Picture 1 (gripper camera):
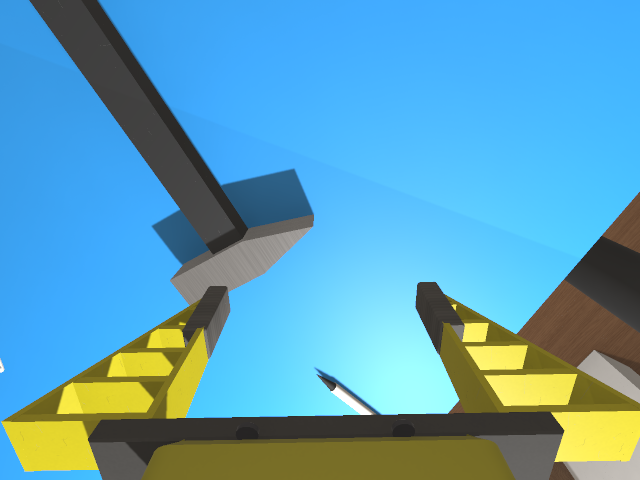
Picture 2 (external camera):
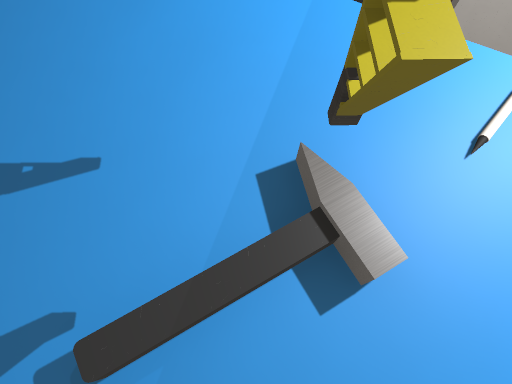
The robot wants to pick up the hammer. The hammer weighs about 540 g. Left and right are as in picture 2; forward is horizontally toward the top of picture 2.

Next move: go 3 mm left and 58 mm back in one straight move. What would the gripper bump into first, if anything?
Nothing
